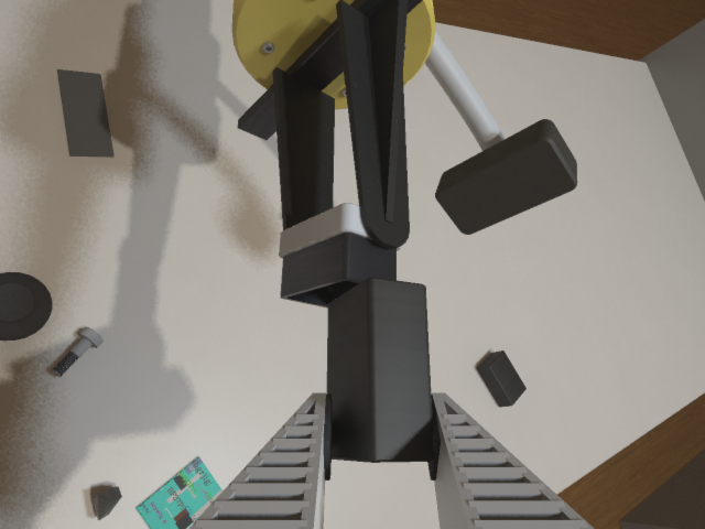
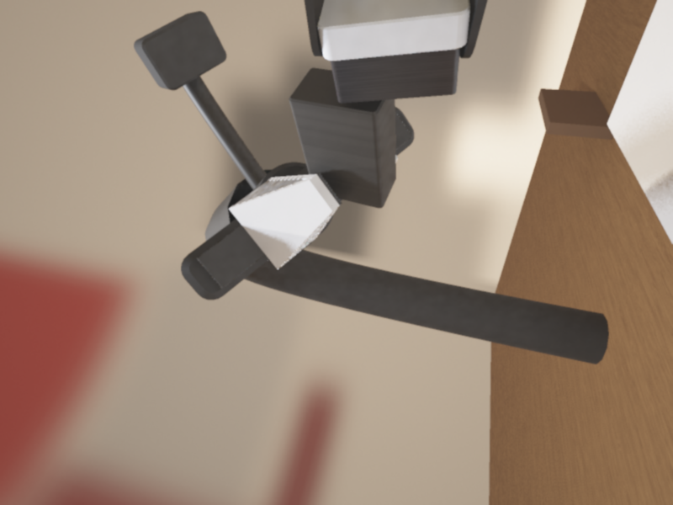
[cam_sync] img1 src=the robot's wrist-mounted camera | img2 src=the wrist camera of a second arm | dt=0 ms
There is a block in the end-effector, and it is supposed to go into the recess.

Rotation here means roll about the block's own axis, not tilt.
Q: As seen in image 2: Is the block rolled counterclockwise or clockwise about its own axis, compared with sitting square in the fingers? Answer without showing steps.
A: Counterclockwise

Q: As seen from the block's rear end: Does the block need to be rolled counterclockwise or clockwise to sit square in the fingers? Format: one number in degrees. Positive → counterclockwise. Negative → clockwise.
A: 24

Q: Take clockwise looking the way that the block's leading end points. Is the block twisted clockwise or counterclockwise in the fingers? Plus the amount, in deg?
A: 24° clockwise

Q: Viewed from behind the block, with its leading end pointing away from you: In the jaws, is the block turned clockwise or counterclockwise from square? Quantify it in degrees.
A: 24° clockwise
